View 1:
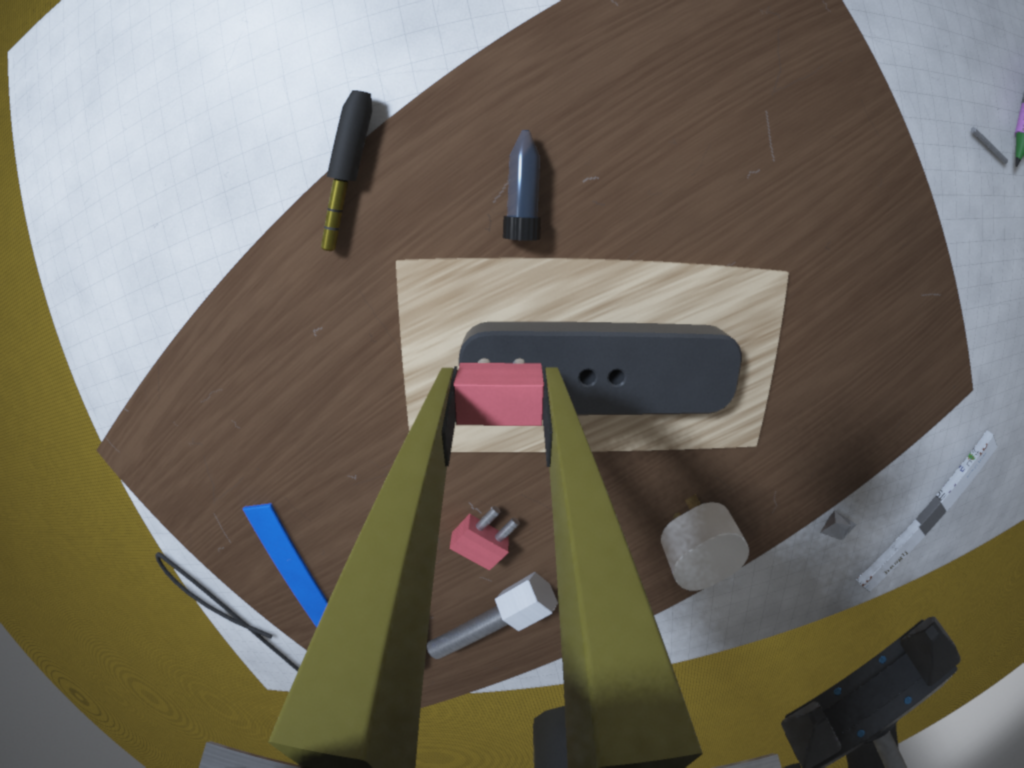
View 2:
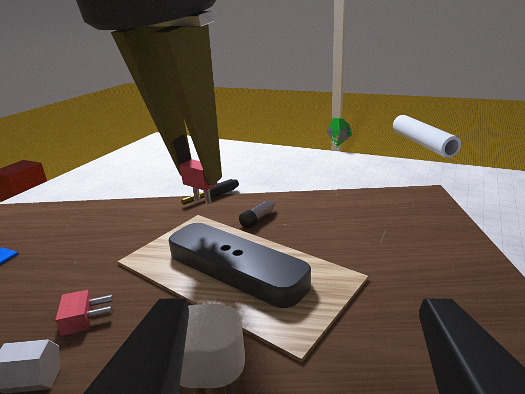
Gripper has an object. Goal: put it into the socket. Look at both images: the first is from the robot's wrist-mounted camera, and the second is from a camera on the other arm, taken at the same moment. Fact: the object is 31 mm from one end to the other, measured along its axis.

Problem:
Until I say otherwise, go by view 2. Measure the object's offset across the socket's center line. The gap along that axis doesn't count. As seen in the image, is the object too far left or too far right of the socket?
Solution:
Too far left
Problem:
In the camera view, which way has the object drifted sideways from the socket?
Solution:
To the left
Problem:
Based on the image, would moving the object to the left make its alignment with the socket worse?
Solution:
Yes
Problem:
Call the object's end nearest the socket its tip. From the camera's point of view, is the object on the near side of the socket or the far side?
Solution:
The far side.
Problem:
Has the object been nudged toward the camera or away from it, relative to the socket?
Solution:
Away from it
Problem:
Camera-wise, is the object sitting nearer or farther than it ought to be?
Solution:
farther
